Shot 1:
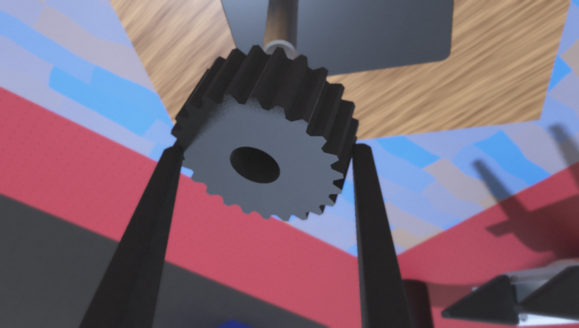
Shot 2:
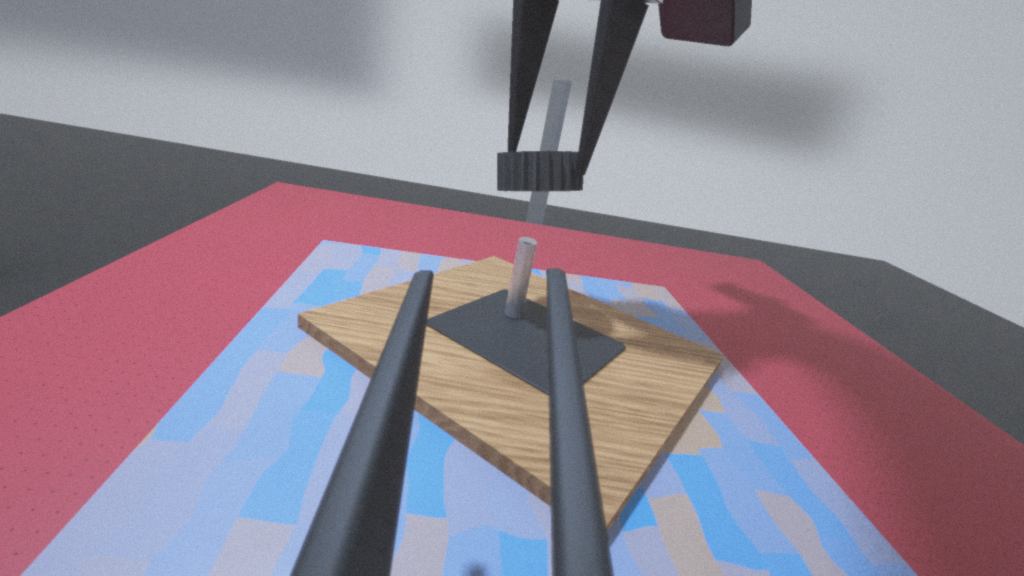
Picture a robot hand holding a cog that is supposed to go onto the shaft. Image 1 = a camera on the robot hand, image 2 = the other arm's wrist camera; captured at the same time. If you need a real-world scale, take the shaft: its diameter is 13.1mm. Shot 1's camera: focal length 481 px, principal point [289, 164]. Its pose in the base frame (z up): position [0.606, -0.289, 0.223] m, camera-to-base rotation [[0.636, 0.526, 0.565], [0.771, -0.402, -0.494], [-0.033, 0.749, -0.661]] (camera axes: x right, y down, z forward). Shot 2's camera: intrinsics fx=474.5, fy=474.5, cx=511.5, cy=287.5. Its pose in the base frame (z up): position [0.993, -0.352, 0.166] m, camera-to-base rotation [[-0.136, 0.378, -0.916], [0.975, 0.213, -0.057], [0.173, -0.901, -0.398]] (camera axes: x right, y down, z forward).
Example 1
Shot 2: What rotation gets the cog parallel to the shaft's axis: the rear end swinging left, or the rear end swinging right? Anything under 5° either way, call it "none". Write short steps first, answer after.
Leading end at [539, 190]
20 mm back along its center line: [540, 158]
If it were straight, that would be at [546, 159]
The difference has a component of 6.0 px left
At about 1.58 px/mm, that's 6.0 / 1.58 = 3.8 mm
Its rear end leans asin(3.8 / 20) = 11° that way, so its leading end points right
Answer: right

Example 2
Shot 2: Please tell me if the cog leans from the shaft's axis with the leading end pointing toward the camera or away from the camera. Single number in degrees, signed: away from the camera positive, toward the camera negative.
-10
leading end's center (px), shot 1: [277, 115]
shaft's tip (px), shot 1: [279, 55]
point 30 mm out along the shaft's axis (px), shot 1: [275, 108]
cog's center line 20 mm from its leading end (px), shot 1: [258, 158]
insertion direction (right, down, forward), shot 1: [0.03, -0.75, 0.66]
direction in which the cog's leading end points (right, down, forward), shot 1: [0.29, -0.72, 0.63]
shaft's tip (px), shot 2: [528, 239]
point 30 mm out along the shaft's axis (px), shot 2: [536, 196]
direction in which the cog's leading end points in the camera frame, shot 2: [0.00, 0.97, 0.23]
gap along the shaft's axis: 34.2 mm
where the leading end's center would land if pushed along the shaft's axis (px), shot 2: [529, 240]
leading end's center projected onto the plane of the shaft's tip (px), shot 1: [282, 54]

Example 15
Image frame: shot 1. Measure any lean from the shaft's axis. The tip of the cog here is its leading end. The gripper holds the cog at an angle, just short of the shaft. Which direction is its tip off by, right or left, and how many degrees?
Right, 15 degrees

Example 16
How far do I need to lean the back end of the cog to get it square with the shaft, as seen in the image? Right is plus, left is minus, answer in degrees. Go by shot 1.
15°

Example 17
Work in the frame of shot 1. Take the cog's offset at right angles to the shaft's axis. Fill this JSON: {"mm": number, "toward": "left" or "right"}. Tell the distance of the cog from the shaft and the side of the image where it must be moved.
{"mm": 1.0, "toward": "left"}

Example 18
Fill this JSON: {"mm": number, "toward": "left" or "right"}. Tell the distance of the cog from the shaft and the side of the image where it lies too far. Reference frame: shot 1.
{"mm": 1.0, "toward": "right"}
